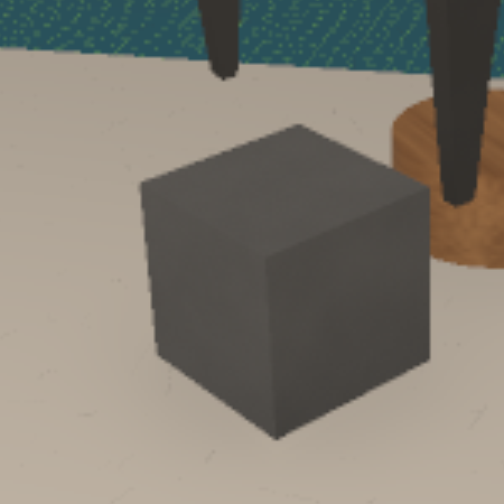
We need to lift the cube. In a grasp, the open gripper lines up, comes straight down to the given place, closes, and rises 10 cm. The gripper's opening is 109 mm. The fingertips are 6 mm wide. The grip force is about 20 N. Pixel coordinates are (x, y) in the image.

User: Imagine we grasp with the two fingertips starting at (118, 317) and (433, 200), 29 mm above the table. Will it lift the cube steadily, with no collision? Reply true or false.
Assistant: true
